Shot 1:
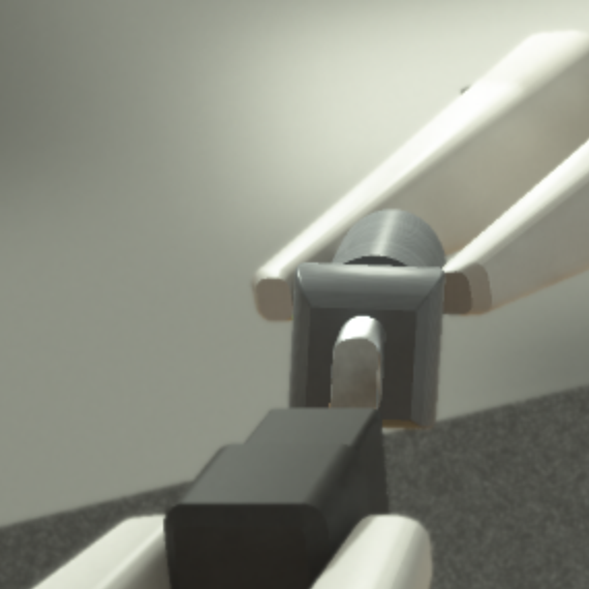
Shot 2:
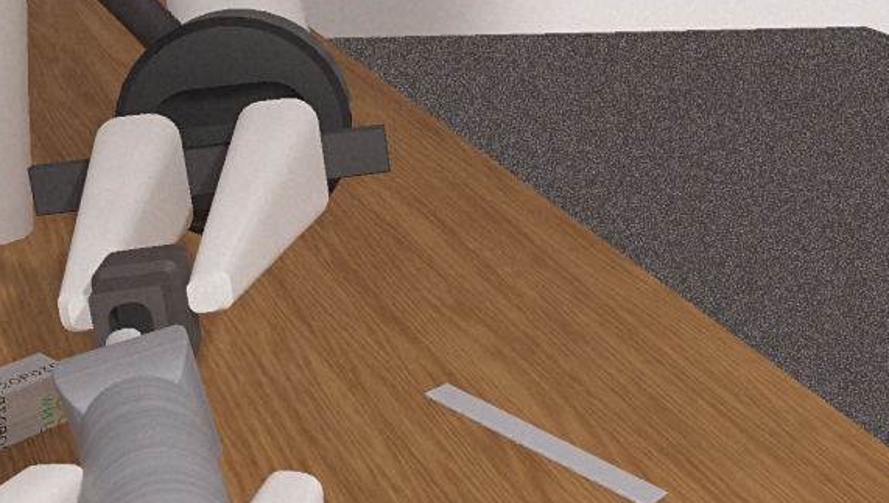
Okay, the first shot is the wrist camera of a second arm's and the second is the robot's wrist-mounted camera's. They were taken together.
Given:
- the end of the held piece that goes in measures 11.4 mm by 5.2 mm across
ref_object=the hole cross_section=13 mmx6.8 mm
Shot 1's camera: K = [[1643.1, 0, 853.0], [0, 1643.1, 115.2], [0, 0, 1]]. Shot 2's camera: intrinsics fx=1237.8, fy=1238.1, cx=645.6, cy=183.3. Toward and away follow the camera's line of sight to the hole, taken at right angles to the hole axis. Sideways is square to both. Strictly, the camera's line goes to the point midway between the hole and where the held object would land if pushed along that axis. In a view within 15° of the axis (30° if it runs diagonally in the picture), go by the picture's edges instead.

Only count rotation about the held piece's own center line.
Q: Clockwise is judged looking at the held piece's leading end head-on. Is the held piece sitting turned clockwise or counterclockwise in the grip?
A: clockwise
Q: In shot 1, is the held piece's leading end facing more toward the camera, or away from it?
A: toward
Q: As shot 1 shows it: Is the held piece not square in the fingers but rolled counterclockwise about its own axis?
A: no
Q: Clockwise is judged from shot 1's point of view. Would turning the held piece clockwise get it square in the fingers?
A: no
